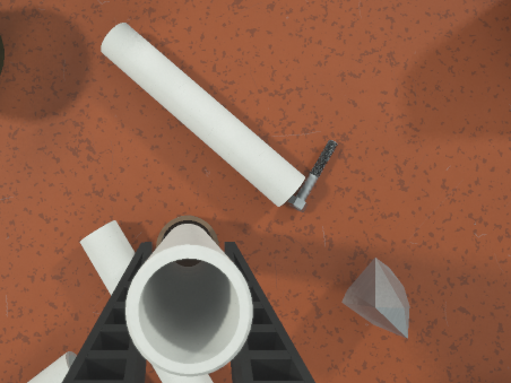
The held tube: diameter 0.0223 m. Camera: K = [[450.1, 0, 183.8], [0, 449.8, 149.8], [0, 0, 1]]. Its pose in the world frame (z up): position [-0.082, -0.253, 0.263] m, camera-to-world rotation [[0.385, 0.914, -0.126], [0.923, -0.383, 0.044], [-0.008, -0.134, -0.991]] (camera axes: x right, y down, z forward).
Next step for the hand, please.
It's lined up and straight, so push it straight in.

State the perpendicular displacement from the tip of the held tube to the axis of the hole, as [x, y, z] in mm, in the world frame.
[1.2, -0.6, 0.0]

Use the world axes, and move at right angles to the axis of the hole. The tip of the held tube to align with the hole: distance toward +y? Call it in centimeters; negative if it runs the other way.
-0.06

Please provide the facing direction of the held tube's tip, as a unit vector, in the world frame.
[0.00, 0.00, -1.00]

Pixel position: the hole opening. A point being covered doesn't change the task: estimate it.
(187,247)

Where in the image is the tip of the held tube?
(187,247)

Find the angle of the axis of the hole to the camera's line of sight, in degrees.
5

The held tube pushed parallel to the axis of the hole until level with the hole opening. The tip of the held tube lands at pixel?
(187,244)
